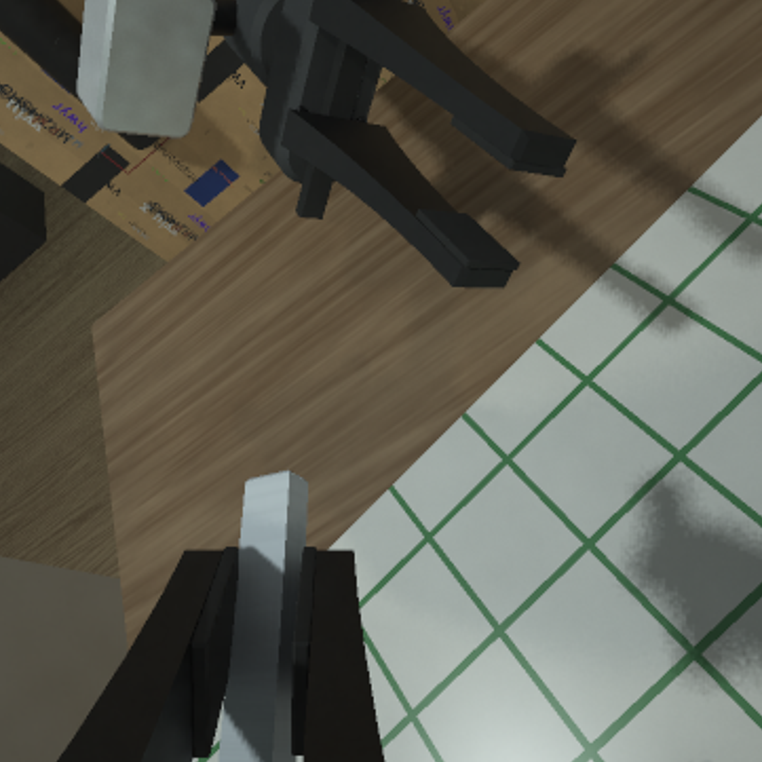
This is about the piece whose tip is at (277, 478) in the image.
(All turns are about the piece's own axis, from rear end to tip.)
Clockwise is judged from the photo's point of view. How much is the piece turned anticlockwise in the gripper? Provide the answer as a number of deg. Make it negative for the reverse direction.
31
